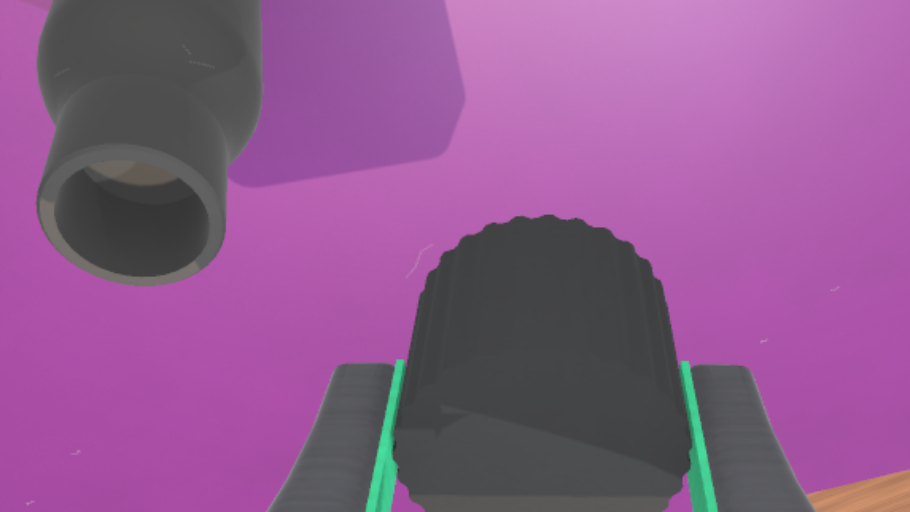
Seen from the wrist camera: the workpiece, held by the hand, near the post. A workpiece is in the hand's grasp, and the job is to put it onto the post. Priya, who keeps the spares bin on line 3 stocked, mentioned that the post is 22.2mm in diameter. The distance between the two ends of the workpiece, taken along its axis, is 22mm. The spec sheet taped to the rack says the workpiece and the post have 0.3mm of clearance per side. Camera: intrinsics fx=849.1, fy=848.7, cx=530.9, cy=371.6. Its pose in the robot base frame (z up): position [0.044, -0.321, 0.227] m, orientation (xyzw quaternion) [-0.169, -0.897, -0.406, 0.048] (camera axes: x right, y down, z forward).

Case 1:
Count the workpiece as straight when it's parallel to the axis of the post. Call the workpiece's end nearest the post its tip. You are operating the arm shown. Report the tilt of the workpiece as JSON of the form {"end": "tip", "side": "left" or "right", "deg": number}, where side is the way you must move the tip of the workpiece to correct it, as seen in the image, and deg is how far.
{"end": "tip", "side": "left", "deg": 14}
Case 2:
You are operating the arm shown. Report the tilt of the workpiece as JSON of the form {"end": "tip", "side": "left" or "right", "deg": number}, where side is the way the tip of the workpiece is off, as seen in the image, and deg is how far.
{"end": "tip", "side": "right", "deg": 14}
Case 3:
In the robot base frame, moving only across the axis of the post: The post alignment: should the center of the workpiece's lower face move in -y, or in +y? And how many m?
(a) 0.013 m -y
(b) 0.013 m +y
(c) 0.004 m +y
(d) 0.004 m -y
a
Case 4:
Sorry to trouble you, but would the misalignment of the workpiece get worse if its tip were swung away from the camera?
Yes
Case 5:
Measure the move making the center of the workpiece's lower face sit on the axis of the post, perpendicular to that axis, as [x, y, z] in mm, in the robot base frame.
[45.0, -13.5, 0.0]
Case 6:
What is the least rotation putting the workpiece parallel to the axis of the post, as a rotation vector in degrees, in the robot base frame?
[-9, -11, 0]
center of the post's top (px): (134, 221)
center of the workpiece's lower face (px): (542, 323)
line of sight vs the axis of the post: 37°
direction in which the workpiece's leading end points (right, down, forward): [0.01, -0.66, 0.75]
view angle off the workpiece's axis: 38°
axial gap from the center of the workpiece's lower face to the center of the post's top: 0.029 m
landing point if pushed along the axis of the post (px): (493, 179)
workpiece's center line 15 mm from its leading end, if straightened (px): (576, 421)
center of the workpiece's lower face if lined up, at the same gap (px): (109, 386)
